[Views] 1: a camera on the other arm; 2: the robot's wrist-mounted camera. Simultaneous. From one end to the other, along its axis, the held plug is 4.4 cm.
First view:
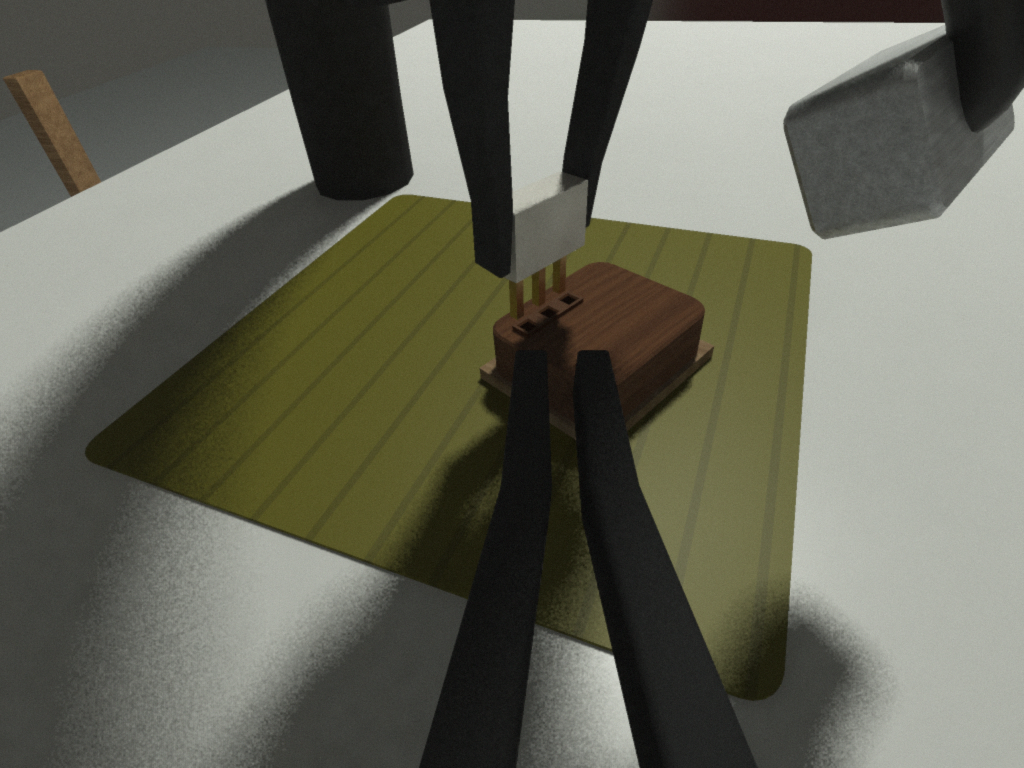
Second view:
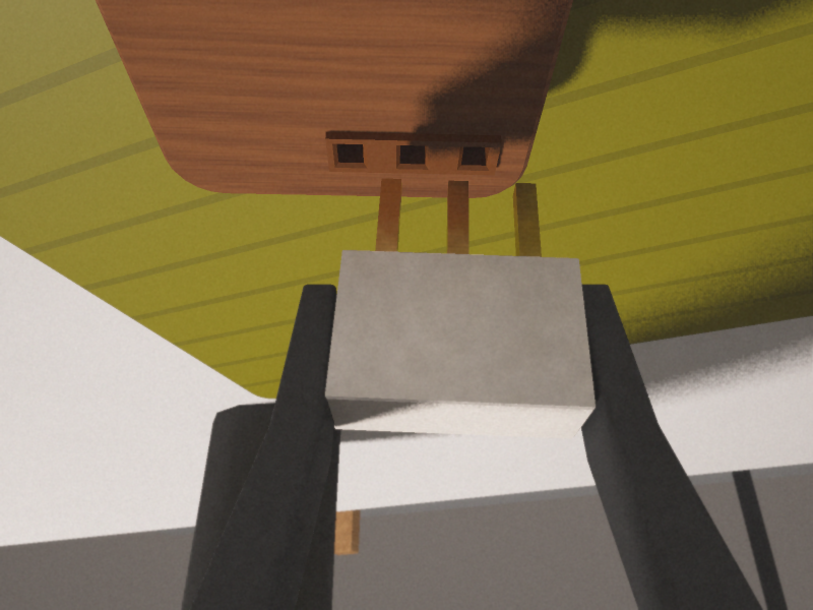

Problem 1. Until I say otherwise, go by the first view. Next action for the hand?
Shift the held plug 3.8 mm to the right and 7.5 mm away from the viewer. Then push it straight in.
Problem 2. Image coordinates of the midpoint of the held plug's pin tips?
[538, 303]
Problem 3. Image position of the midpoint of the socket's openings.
[548, 311]
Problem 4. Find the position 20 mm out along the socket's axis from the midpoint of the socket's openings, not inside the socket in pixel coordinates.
[547, 268]
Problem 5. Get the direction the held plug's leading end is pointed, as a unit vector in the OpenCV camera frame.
[0.02, 0.77, 0.63]
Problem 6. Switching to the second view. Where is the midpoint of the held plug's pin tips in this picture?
[457, 187]
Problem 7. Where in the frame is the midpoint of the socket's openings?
[412, 157]
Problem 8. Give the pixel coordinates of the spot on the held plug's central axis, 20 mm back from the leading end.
[457, 280]
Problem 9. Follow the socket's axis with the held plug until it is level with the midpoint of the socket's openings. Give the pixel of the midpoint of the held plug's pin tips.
[456, 149]
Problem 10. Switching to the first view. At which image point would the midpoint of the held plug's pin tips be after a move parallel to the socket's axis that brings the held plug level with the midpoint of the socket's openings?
[539, 322]
